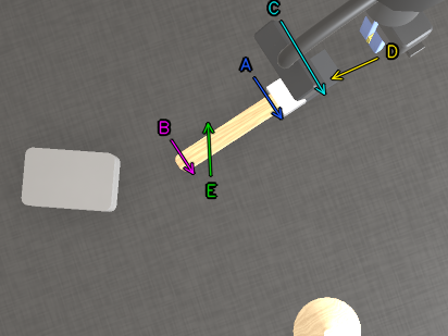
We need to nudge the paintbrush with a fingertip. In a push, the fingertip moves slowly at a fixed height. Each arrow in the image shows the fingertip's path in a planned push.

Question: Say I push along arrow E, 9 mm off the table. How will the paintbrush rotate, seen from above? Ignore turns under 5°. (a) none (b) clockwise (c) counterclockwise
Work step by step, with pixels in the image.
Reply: The push goes from (210, 175) to (208, 123).
In the image, it goes mostly up.
The center of mass is at (267, 107).
The push's line passes left of the center of mass.
Pushing up, left of the center of mass, turns it clockwise.
Answer: b
